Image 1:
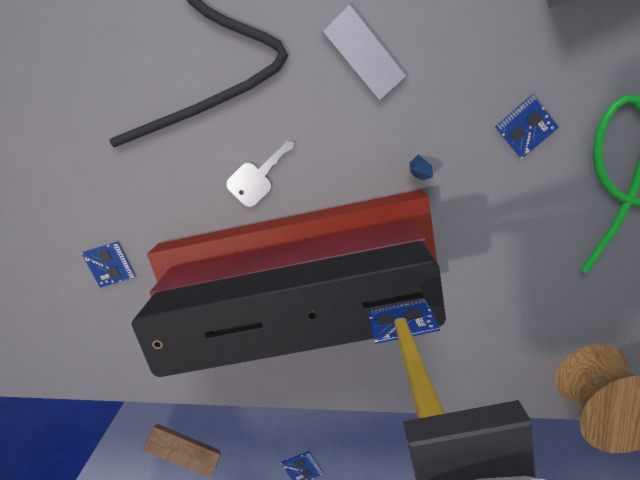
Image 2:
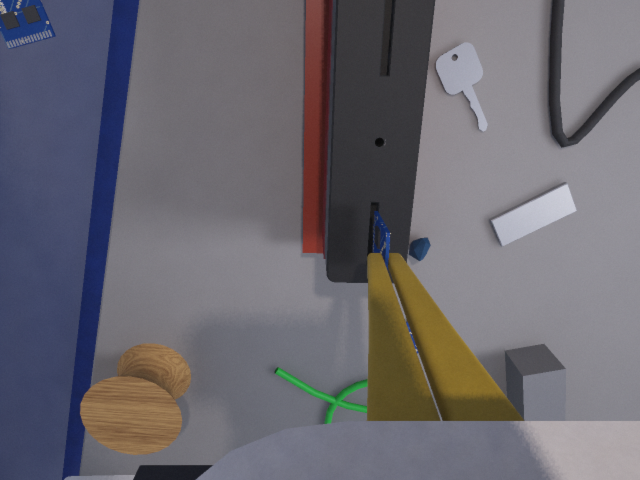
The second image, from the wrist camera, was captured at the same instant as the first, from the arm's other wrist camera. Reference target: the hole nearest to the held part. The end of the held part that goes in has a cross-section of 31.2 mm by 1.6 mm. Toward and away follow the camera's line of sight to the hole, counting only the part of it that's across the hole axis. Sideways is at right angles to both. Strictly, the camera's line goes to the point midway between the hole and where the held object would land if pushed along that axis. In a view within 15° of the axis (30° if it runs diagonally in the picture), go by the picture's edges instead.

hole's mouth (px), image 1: (392, 300)
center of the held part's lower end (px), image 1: (396, 306)
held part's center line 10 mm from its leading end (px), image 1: (399, 314)
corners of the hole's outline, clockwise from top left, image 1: (362, 303), (422, 292), (423, 298), (363, 309)
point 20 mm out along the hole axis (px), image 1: (398, 319)
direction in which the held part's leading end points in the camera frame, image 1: [0.01, -0.32, 0.95]
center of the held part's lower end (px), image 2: (374, 241)
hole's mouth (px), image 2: (372, 234)
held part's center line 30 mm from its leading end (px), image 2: (385, 266)
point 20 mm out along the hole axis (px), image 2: (378, 249)
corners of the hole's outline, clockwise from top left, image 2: (371, 202), (378, 202), (373, 264), (366, 264)
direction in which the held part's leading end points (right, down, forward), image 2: [-0.05, -0.36, 0.93]
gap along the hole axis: 6.6 mm
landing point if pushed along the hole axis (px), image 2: (372, 236)
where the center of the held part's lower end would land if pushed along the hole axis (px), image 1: (394, 300)
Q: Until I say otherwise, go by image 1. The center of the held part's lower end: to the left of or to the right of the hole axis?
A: right
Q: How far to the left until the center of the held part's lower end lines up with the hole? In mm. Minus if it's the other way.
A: 1.1
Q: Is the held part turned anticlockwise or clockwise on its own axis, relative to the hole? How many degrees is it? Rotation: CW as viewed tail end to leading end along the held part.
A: anticlockwise, 1.5°
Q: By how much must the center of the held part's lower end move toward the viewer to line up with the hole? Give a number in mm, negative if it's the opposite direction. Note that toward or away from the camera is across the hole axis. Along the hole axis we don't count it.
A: 0.0
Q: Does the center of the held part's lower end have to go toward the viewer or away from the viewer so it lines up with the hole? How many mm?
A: 0.0 mm
